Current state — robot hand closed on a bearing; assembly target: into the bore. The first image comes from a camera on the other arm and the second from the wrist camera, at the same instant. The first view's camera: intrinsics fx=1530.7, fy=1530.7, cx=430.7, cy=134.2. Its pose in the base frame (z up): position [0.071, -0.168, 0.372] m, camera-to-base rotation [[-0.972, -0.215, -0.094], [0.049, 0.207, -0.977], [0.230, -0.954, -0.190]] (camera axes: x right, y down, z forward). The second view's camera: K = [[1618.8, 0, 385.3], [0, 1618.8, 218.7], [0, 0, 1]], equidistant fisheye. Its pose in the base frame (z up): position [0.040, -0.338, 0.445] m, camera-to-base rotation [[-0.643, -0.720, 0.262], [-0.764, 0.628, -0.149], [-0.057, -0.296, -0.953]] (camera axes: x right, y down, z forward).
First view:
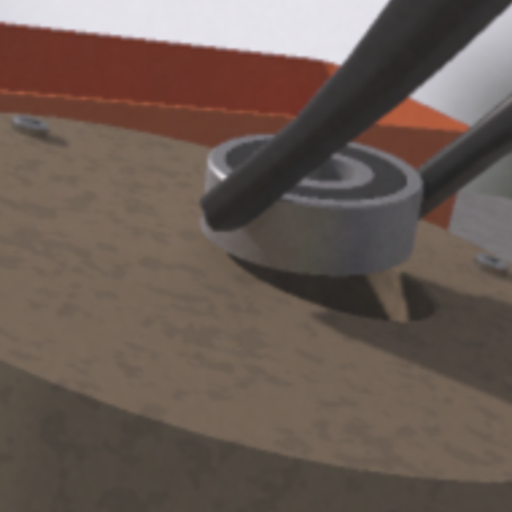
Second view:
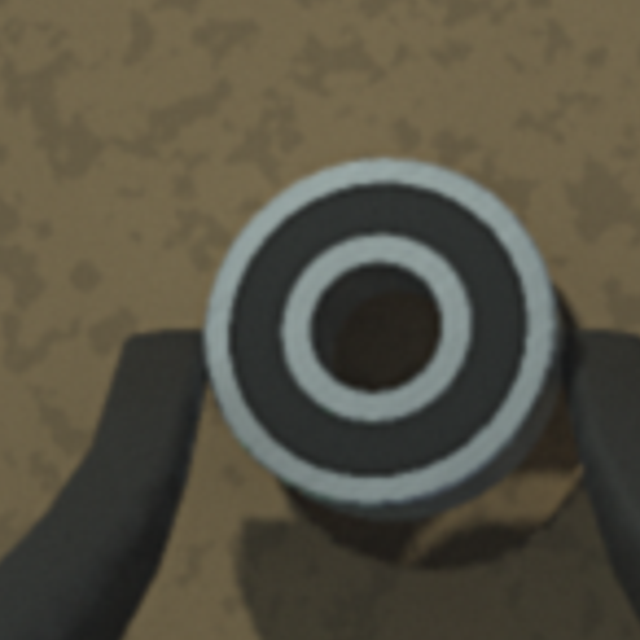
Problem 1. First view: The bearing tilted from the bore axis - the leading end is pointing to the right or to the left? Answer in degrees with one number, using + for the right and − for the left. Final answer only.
+9

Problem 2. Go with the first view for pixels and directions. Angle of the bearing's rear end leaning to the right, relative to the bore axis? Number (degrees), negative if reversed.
-9

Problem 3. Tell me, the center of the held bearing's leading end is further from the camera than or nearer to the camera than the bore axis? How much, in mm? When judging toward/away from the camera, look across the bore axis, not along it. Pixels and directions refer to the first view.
0.4 mm nearer

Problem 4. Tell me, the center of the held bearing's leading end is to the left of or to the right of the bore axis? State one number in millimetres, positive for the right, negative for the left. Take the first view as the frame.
-4.3

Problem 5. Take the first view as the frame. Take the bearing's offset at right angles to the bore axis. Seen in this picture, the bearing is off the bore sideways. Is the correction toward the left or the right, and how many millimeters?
Toward the right, 4.3 mm

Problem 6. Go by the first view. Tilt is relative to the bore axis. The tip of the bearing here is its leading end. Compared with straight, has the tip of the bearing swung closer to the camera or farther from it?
farther

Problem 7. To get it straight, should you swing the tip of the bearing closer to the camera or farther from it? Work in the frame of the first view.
closer
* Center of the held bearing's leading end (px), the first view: (308, 233)
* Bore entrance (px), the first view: (332, 273)
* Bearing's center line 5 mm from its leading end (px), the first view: (313, 195)
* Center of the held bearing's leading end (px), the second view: (396, 353)
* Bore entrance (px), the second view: (432, 400)
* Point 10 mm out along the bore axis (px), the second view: (435, 383)
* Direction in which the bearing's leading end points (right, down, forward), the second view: [0.18, 0.30, 0.94]
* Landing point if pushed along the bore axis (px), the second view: (395, 360)
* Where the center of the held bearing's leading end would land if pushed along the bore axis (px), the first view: (298, 263)

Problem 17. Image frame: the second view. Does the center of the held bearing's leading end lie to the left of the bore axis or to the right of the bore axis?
Left

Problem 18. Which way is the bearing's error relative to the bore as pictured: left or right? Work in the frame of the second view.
Left

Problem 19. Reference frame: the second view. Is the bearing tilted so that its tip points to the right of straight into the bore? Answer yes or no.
yes

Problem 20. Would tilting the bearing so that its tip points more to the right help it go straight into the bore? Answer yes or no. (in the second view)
no

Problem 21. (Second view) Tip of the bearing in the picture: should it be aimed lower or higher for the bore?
higher
